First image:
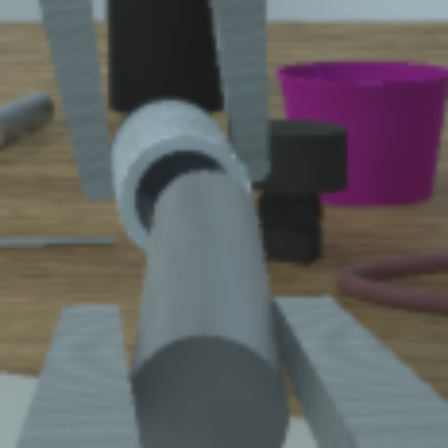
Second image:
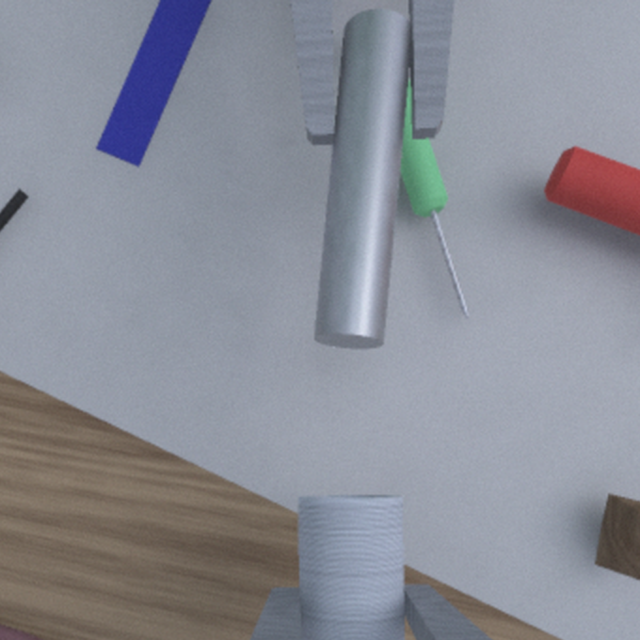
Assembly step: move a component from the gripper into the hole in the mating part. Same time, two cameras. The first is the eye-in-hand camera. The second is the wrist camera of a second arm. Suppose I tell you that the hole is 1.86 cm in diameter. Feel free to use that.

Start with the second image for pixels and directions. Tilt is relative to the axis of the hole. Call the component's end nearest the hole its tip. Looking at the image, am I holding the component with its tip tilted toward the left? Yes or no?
Yes
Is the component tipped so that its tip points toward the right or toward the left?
Its tip points toward the left.
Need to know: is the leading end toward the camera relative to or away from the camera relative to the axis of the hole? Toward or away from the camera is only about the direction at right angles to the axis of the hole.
Toward
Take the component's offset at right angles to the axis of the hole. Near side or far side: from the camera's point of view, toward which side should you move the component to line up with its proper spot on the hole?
Far side
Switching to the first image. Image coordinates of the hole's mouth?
(185, 199)
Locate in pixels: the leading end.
(205, 221)
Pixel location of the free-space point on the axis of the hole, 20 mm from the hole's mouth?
(197, 229)
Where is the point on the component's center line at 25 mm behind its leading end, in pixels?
(205, 270)
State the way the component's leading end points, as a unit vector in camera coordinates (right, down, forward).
[0.12, -0.11, 0.99]
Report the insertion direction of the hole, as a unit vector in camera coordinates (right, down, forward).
[0.01, -0.12, 0.99]
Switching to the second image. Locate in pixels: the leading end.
(348, 341)
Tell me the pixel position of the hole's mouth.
(349, 496)
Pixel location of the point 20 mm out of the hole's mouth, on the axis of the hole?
(348, 413)
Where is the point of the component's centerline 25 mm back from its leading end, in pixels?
(358, 235)
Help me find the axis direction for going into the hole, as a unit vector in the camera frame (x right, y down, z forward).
[0.01, 1.00, -0.04]
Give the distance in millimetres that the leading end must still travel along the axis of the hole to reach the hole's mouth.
36 mm
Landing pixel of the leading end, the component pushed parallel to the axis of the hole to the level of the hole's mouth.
(351, 497)
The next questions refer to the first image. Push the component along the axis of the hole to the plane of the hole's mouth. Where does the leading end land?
(183, 169)
